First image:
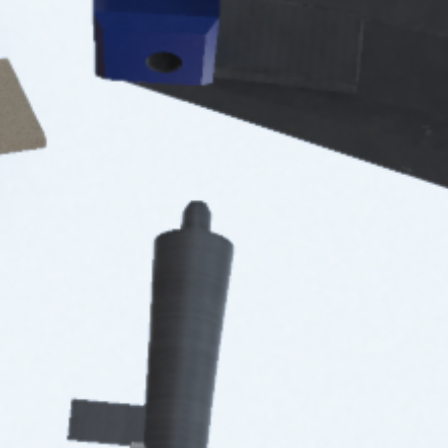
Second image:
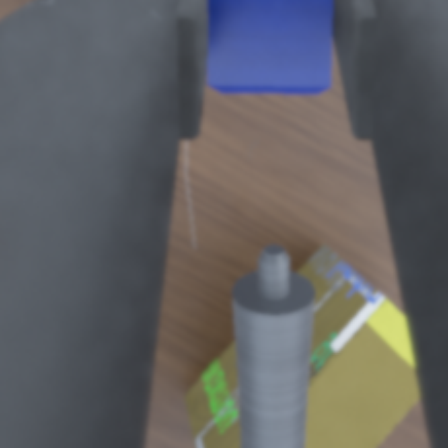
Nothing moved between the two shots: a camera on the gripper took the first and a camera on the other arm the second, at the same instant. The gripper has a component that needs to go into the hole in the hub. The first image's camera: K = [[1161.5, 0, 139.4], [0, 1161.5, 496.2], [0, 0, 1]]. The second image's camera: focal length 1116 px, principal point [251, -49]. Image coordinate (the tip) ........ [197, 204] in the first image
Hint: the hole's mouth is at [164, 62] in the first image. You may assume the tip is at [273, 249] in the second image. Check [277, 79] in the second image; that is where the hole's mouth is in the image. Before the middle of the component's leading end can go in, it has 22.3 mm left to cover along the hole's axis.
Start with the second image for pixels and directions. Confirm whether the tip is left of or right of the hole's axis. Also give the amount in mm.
Left, 0.3 mm

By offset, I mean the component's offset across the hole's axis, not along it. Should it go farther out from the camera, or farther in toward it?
Farther out from the camera, 6.0 mm.

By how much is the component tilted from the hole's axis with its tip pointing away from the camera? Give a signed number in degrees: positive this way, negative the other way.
-2

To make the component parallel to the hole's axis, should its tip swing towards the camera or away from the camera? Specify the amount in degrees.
Away, 2 deg
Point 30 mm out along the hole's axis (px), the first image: [152, 253]
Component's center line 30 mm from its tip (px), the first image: [178, 407]
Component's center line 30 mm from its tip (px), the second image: [272, 438]
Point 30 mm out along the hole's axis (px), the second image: [275, 279]
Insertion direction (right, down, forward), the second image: [0.00, -0.98, -0.22]
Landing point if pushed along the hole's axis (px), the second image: [275, 94]
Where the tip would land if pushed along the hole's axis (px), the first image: [205, 64]
